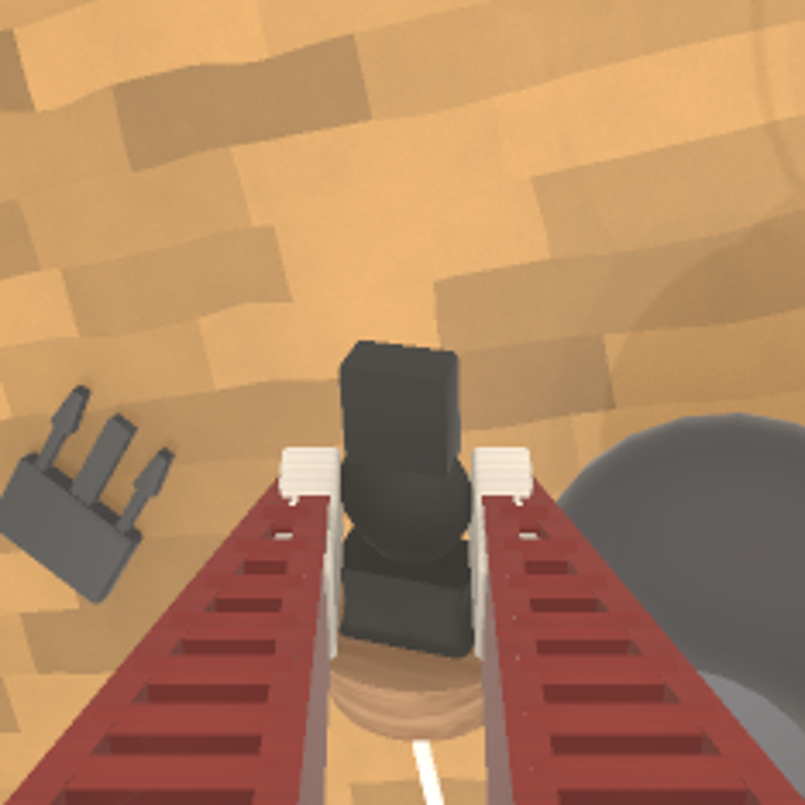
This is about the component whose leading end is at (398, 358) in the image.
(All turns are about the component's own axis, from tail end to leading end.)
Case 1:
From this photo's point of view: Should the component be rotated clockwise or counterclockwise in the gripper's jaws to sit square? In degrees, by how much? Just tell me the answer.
Counterclockwise, 19°

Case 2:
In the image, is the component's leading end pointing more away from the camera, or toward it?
Toward
